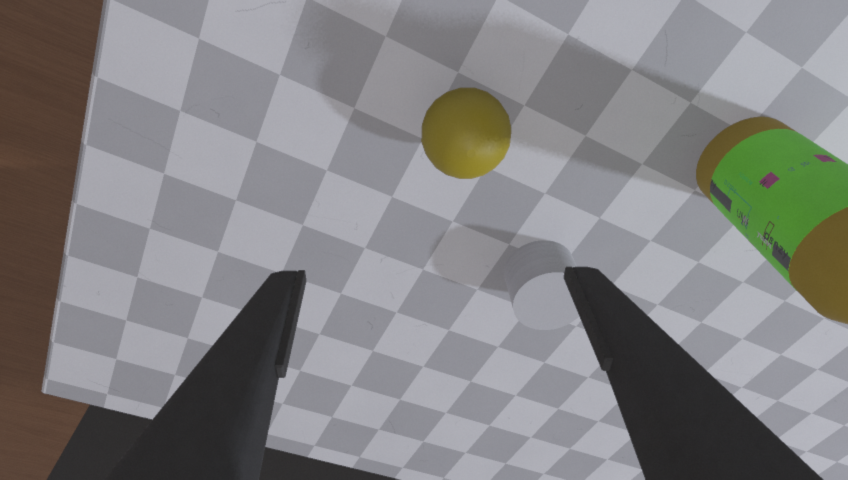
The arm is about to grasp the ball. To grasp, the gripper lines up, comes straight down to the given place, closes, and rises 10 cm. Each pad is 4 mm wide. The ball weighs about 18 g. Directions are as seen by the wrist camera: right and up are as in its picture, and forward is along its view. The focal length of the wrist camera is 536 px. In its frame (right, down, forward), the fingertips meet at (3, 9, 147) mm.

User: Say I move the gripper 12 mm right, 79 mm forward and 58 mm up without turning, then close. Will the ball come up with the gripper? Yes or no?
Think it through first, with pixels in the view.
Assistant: Open fingertips: (375, 125) and (542, 124)
Their height above the table: 21 mm
Way in: clear.
The fingers overlap it by 17 mm from their tips.
Width at the pads: 37 mm
Once gripped, the pads press on it about 20° from head-on.
Weight: about 18 g
Center of mass: (465, 133), 5 mm horizontally from the middle of where it's gripped
The pads can hold that.
Answer: Yes

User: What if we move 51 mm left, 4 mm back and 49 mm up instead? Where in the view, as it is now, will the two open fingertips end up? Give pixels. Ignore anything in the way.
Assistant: (108, 88) and (378, 89)

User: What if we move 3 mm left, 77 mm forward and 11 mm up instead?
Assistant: (340, 236) and (509, 234)

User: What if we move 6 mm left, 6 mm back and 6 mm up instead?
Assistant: (276, 253) and (546, 250)

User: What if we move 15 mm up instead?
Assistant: (306, 219) and (563, 217)
